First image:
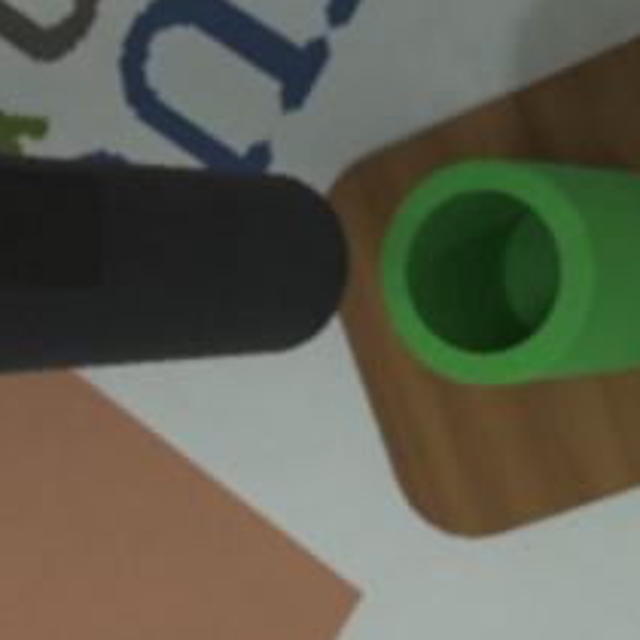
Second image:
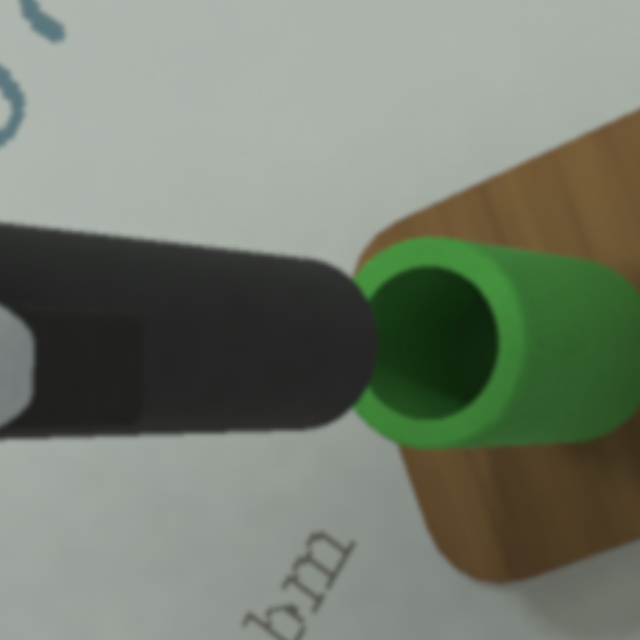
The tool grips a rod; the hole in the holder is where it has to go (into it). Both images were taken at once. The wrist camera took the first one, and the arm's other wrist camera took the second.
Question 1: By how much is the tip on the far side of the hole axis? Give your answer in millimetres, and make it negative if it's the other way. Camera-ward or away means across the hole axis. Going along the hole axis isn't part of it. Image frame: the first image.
4.1

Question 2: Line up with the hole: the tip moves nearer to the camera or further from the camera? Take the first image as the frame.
nearer

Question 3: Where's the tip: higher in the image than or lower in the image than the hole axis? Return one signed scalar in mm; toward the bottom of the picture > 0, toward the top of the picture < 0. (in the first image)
-0.9

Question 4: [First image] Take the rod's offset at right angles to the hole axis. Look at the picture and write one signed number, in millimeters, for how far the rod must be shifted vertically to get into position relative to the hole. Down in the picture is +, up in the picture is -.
+0.9 mm

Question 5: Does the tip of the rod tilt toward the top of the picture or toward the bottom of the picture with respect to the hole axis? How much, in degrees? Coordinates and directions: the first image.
0°
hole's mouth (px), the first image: [482, 271]
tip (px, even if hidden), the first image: [272, 263]
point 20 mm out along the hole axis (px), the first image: [394, 272]
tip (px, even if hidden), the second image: [305, 344]
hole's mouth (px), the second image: [426, 343]
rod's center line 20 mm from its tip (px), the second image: [186, 339]
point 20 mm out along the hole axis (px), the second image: [337, 338]
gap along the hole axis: 34.7 mm
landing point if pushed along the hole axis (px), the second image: [465, 351]
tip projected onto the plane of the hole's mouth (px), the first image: [440, 262]
